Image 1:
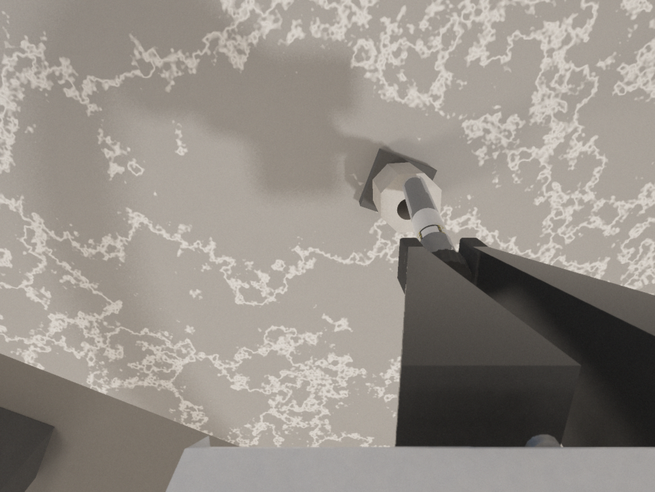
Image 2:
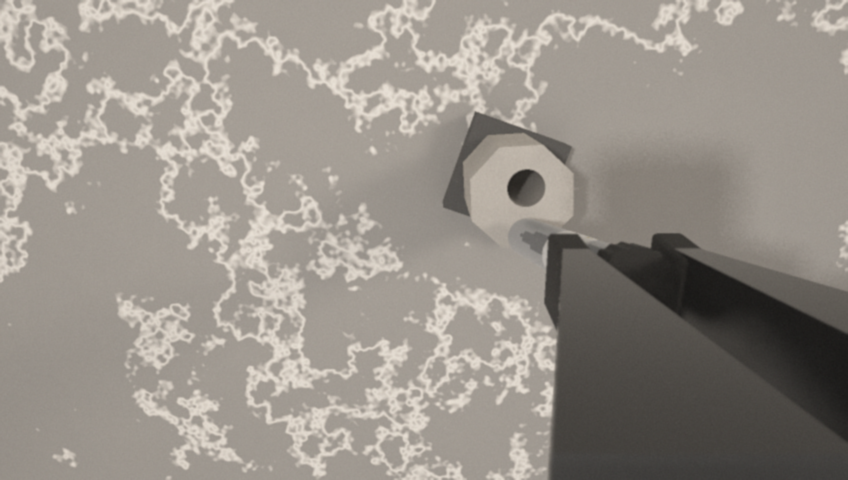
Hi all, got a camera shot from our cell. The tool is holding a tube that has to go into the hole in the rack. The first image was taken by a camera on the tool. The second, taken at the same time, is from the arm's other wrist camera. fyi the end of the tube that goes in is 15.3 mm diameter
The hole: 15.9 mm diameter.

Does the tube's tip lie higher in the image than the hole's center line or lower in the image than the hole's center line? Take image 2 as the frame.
lower
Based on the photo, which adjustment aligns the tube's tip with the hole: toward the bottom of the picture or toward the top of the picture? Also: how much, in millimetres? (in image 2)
up, 18.6 mm
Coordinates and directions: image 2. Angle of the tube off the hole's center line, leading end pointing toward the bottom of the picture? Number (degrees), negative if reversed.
9
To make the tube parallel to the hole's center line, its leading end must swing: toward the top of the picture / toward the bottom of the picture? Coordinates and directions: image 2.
up
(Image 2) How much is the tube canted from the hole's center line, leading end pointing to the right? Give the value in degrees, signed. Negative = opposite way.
-4
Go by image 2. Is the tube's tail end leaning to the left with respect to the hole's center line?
no
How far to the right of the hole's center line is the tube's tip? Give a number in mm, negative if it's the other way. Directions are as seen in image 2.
-0.6
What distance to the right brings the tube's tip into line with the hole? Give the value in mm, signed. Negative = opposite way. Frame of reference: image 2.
0.6
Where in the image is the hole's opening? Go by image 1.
[408, 209]
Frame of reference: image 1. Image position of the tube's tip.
[413, 185]
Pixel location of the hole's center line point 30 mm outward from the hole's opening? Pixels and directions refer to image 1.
[418, 222]
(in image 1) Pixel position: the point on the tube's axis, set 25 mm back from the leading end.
[418, 200]
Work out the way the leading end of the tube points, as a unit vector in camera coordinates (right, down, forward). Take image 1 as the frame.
[0.08, -0.49, 0.87]
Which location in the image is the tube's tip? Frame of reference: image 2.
[525, 236]
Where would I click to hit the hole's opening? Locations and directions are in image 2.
[526, 188]
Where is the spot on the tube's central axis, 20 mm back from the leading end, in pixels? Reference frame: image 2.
[538, 242]
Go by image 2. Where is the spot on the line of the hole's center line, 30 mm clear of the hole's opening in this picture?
[539, 203]
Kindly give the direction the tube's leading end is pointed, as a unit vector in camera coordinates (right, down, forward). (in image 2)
[-0.07, -0.11, 0.99]
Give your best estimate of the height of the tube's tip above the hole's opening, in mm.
7.9 mm
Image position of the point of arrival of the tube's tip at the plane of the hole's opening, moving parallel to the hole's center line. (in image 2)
[522, 231]
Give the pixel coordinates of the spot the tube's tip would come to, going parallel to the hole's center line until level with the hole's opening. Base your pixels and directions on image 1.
[411, 183]
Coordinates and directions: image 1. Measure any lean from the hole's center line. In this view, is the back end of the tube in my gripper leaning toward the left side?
Yes
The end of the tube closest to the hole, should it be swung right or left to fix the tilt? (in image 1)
It should be swung left.
